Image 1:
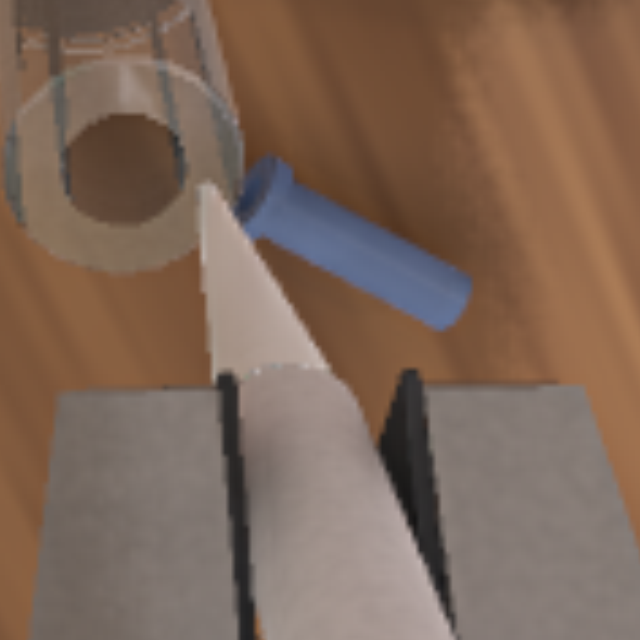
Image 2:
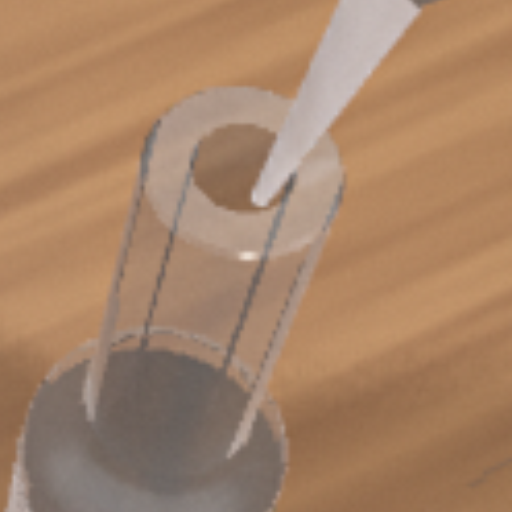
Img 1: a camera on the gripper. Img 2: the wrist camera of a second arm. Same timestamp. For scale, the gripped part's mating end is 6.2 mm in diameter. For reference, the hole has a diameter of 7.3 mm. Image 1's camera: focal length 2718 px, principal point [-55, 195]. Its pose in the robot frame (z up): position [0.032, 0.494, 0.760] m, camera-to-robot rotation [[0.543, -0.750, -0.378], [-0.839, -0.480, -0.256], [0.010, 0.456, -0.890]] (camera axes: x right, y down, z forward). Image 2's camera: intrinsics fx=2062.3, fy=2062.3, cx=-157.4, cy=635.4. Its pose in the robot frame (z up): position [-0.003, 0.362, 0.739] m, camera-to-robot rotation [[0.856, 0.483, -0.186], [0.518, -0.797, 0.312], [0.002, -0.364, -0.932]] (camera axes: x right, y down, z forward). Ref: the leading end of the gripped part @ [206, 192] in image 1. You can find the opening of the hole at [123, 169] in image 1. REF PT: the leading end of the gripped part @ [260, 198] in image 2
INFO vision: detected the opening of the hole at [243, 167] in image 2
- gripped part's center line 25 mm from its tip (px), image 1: [262, 358]
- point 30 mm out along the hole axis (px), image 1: [166, 450]
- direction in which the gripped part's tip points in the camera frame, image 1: [-0.02, -0.32, 0.95]
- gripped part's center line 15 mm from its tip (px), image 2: [345, 59]
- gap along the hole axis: 3 mm
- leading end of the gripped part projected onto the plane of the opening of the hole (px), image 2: [251, 224]
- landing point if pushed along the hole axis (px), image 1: [201, 168]
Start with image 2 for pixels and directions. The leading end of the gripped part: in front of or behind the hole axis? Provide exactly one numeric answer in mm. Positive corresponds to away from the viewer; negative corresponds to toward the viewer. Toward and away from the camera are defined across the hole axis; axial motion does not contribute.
-4
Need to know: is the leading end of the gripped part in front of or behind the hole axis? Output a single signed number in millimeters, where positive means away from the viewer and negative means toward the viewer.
-4
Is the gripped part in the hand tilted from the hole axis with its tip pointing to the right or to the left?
left
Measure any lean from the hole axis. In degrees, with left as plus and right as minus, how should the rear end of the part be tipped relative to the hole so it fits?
+8°
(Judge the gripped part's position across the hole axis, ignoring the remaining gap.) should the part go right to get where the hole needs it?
no
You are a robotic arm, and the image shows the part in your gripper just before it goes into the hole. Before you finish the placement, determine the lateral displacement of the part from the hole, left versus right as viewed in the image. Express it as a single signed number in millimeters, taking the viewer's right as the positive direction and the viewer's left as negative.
+2 mm
